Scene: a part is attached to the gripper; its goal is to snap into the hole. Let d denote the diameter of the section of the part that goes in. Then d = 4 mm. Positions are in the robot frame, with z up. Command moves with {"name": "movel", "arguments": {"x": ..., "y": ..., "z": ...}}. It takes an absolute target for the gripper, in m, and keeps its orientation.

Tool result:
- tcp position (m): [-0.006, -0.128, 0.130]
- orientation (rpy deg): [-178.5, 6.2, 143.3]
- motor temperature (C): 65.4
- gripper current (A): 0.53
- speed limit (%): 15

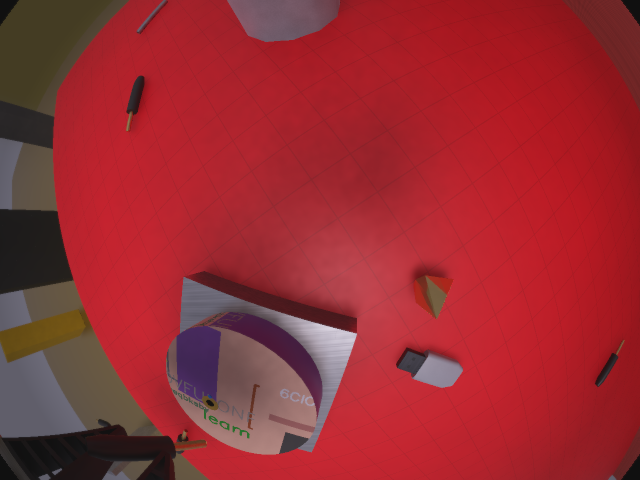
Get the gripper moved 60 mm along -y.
{"name": "movel", "arguments": {"x": -0.006, "y": -0.188, "z": 0.130}}
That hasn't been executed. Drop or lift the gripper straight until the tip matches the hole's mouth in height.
{"name": "movel", "arguments": {"x": -0.006, "y": -0.128, "z": 0.110}}
